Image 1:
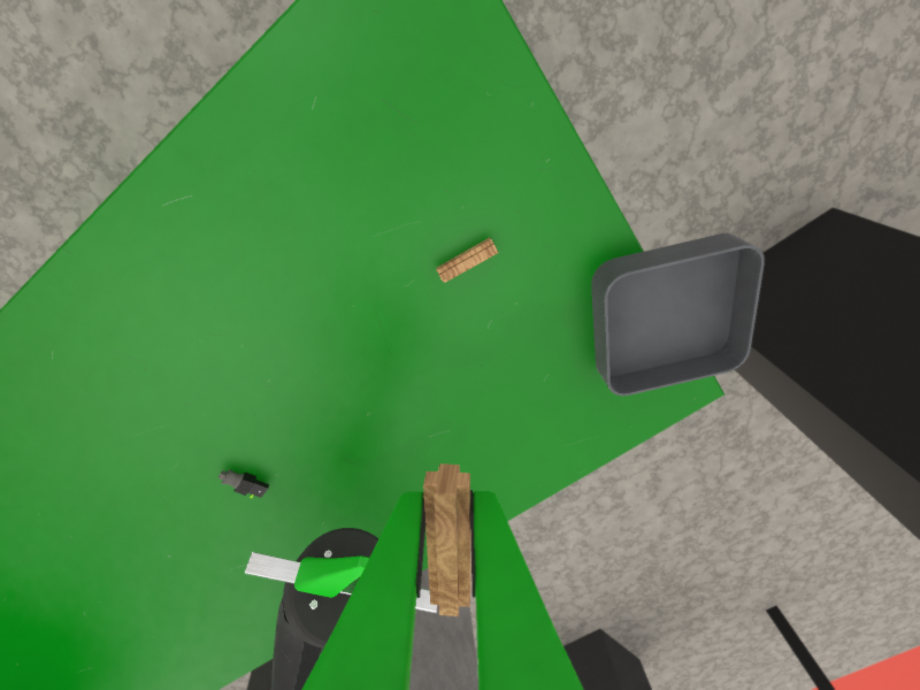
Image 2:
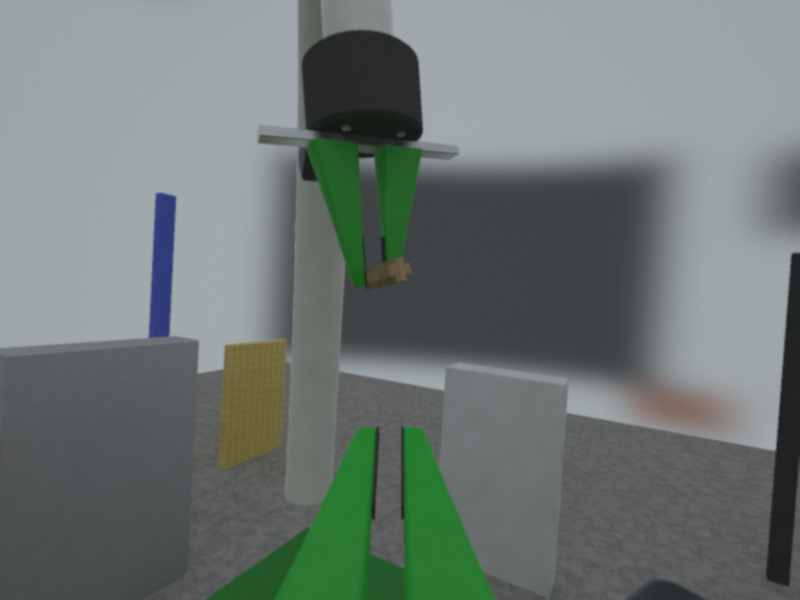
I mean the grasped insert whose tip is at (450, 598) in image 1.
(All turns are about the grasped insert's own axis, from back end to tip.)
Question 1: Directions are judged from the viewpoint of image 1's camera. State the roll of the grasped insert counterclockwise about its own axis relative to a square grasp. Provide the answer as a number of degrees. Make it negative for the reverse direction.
-5
